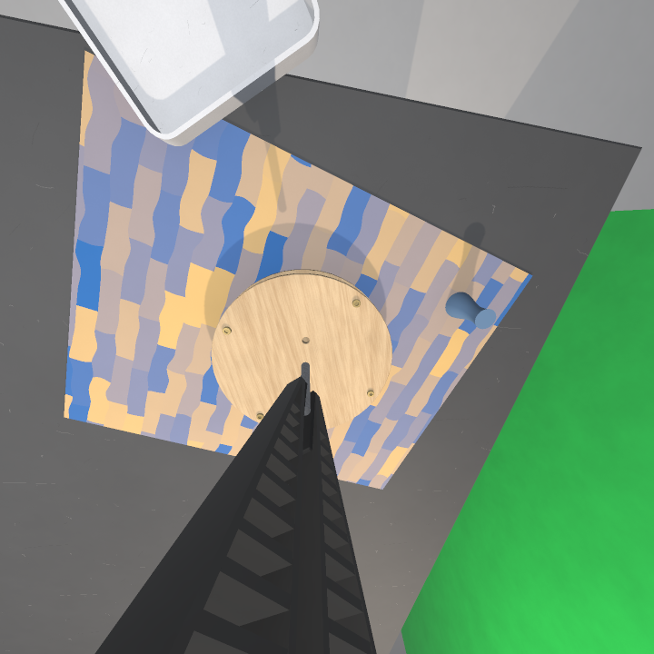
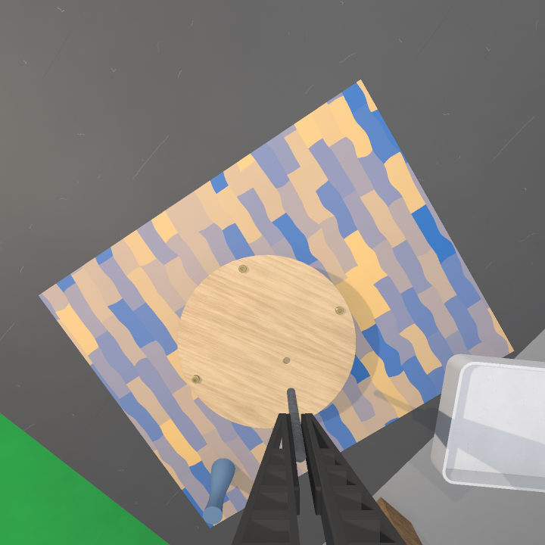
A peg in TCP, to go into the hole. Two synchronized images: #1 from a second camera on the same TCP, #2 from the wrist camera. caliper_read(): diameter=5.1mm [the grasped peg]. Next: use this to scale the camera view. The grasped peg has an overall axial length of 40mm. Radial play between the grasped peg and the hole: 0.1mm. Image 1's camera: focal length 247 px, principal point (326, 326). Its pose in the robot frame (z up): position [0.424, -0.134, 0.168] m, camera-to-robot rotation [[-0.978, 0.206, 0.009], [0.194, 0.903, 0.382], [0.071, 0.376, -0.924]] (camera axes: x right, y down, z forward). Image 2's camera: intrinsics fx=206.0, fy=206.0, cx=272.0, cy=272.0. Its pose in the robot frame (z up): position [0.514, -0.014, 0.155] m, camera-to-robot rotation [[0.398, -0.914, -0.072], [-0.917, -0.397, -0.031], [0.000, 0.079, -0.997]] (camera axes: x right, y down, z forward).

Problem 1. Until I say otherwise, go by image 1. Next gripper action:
It's lined up and straight, so slide it straight in.
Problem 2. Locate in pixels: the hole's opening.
(305, 340)
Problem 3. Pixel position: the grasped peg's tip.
(305, 365)
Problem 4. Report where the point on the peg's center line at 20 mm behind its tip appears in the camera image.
(305, 385)
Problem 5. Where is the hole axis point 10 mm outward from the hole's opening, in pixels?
(305, 346)
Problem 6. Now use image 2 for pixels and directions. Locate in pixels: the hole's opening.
(286, 361)
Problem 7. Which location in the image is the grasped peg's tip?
(291, 391)
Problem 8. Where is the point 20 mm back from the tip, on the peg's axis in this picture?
(294, 417)
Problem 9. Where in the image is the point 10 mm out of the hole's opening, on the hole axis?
(287, 367)
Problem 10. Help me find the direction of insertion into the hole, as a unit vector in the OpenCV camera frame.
[0.00, -0.08, 1.00]
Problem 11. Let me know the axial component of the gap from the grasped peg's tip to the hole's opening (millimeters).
36.6
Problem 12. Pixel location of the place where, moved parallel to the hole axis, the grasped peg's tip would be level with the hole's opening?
(286, 361)
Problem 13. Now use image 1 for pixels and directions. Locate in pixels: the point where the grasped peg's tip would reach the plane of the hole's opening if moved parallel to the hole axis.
(305, 340)
